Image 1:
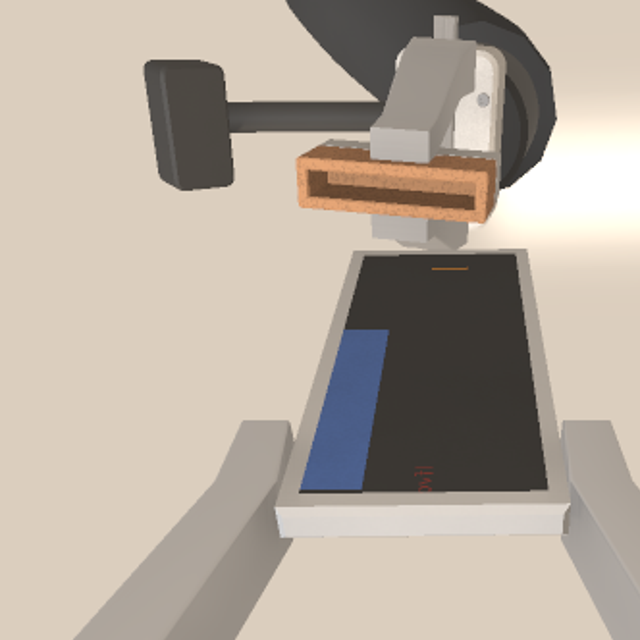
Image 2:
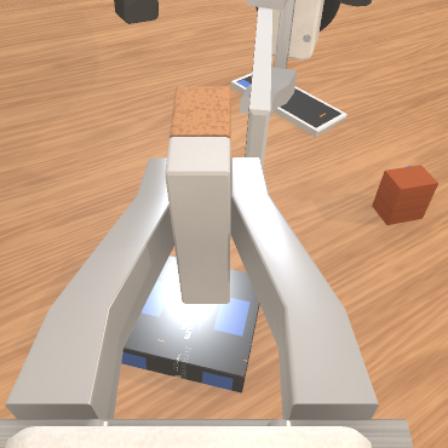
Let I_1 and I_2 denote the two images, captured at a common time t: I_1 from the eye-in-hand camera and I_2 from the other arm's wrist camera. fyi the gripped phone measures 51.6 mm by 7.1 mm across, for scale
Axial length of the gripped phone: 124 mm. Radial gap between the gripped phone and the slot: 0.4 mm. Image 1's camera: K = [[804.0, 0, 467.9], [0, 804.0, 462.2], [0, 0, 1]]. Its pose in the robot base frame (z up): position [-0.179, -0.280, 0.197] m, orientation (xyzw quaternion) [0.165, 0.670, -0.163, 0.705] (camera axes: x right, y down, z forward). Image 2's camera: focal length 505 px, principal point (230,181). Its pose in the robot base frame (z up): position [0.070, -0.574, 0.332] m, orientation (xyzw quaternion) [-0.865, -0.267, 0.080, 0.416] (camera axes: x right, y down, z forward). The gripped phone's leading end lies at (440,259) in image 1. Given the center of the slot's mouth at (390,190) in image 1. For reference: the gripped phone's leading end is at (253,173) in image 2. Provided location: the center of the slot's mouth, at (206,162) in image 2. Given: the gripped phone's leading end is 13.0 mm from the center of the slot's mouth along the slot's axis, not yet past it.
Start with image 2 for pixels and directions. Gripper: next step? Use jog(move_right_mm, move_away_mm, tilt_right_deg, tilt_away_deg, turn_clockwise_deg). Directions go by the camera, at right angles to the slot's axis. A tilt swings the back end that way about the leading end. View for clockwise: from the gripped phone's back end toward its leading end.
jog(-15.9, -18.5, -4, -9, 3)
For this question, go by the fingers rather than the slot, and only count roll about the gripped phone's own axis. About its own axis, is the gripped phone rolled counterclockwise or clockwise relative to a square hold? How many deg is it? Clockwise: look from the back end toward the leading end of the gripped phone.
1° counterclockwise
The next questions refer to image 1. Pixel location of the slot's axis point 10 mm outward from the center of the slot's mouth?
(382,198)
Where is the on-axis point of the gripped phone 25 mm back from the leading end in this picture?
(438,293)
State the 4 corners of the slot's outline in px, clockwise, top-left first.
(307,170), (475,184), (474,210), (308,196)
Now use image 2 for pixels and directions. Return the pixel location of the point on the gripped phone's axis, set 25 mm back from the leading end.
(255,136)
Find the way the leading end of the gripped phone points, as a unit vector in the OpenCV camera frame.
[-0.07, 0.61, -0.79]
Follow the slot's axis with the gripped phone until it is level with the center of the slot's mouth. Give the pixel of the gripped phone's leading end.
(254,200)
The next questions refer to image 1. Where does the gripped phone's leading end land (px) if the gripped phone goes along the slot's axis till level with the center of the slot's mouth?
(448,247)
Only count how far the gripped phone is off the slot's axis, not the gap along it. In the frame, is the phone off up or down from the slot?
down
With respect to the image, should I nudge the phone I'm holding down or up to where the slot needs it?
up
